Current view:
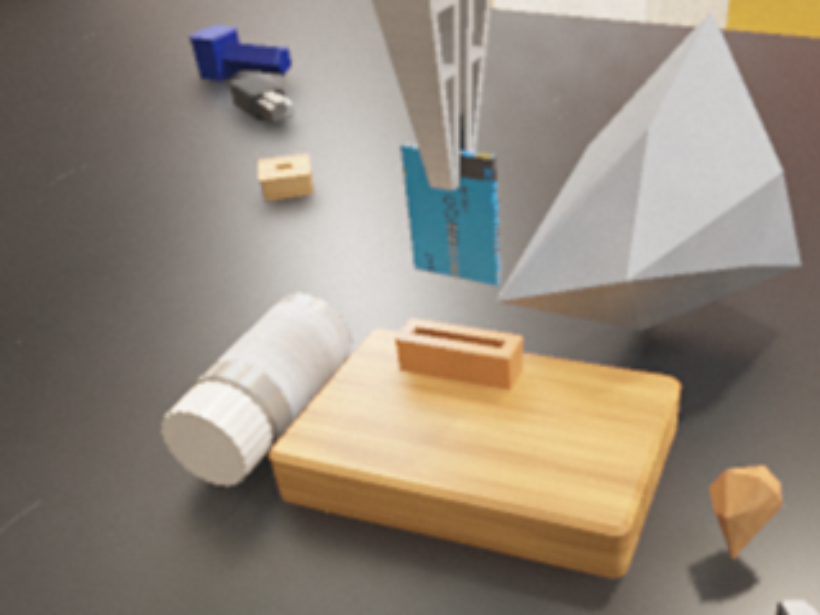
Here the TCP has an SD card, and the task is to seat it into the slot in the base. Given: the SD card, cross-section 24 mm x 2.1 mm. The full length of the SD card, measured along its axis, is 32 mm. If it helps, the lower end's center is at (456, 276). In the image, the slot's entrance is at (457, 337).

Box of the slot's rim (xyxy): [409, 325, 507, 349]
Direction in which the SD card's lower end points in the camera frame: [0.04, 0.76, 0.64]
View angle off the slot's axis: 57°

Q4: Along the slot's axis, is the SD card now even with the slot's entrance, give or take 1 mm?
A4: No
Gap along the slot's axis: 16.6 mm
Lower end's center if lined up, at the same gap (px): (452, 281)
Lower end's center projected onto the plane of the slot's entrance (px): (462, 332)

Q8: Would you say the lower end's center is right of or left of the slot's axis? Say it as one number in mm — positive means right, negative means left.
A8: +1.3

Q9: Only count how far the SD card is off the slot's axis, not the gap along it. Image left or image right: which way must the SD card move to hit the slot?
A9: Image left

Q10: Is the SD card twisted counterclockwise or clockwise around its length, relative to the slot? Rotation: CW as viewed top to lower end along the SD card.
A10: Clockwise
